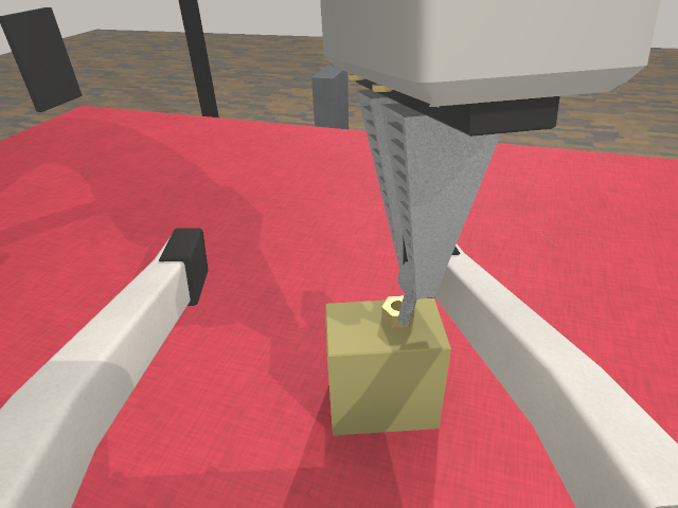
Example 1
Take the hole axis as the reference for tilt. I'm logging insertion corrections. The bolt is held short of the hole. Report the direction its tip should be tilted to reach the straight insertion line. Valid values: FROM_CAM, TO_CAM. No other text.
TO_CAM

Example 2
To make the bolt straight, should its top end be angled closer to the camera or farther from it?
It should be angled farther from the camera.

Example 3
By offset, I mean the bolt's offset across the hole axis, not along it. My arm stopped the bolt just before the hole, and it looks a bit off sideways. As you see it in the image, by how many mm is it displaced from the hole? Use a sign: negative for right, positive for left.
-2.4 mm

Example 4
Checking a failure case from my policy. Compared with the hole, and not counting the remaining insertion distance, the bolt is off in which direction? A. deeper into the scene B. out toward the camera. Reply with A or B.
B

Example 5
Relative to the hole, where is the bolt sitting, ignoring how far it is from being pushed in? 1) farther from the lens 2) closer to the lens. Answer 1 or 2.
2

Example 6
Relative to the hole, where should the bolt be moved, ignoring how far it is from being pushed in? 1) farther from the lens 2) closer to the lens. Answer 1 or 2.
1

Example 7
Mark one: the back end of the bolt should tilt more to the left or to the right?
left

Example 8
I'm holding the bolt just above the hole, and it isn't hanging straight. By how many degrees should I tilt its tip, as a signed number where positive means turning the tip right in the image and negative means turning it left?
6°
